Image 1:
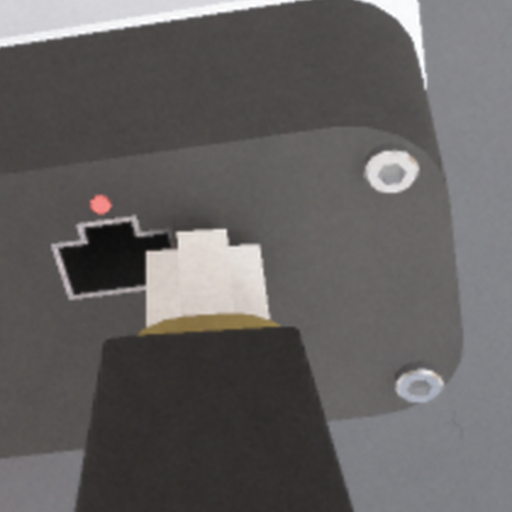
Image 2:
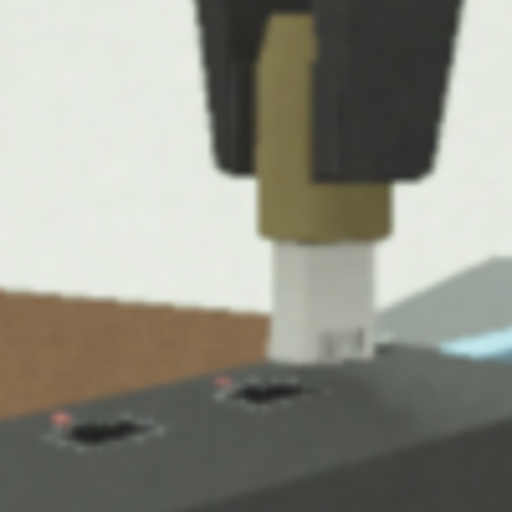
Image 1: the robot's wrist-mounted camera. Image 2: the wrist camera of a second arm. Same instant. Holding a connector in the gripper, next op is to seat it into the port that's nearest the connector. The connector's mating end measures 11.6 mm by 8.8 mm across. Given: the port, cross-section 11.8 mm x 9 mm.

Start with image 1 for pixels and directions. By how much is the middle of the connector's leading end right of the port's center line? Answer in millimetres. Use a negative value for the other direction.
8.9
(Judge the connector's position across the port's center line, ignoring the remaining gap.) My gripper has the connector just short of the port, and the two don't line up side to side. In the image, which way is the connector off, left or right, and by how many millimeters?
Right, 8.9 mm
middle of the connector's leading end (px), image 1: [204, 272]
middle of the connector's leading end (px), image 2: [322, 358]
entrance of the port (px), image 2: [271, 393]
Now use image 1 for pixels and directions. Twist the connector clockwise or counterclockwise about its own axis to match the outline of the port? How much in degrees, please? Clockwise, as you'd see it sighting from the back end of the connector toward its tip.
counterclockwise, 8°
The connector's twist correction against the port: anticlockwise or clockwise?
The twist correction is anticlockwise.
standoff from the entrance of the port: 3.0 mm
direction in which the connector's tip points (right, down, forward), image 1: [-0.04, -0.54, 0.84]
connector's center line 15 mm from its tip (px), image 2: [324, 239]
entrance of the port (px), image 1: [119, 264]
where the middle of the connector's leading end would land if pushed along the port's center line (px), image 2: [321, 381]
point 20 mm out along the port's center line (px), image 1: [104, 405]
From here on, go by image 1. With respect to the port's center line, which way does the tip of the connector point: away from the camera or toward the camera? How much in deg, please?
away, 4°
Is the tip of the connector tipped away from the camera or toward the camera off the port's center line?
away
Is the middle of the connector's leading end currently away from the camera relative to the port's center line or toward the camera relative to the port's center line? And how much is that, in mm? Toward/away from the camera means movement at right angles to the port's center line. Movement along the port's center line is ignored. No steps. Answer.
toward, 2.3 mm
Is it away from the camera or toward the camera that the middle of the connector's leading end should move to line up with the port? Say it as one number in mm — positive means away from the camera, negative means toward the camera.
2.3
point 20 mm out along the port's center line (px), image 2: [272, 233]
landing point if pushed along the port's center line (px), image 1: [204, 253]
